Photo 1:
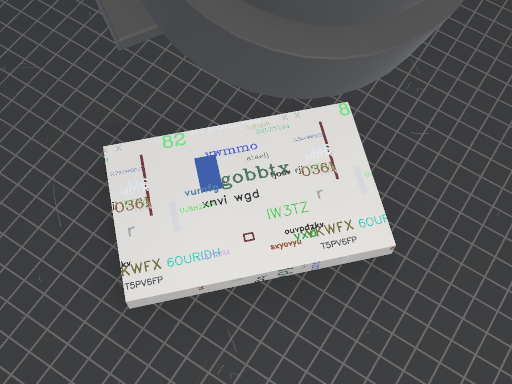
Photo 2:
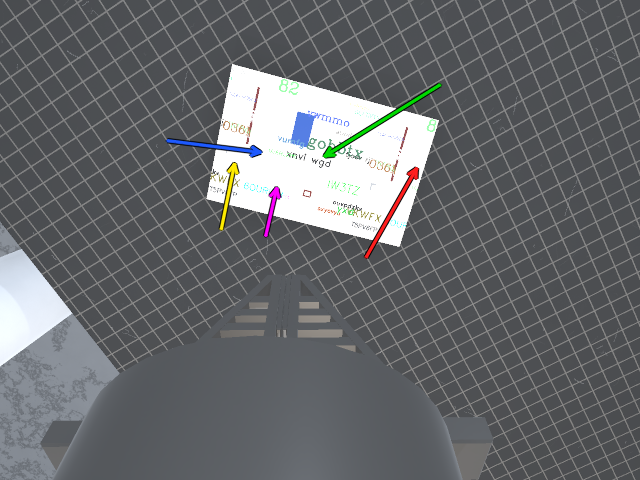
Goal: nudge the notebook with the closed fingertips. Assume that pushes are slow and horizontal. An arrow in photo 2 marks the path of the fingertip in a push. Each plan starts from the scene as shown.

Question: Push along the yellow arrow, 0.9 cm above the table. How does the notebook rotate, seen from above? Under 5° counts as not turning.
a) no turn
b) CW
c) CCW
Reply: b

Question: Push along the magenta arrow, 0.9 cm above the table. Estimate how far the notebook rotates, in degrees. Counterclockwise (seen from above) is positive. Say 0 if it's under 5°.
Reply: -9
